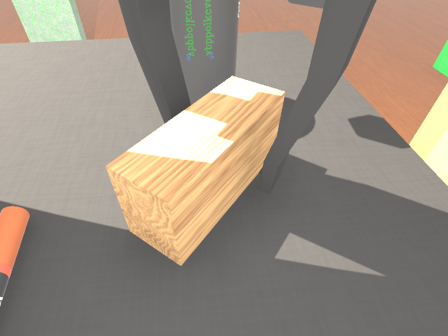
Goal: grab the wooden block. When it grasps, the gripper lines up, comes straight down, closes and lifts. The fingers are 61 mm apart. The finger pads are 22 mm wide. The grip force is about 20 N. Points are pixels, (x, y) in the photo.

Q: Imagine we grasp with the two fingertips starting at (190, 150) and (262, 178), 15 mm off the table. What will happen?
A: It's held firmly, and lifts cleanly.
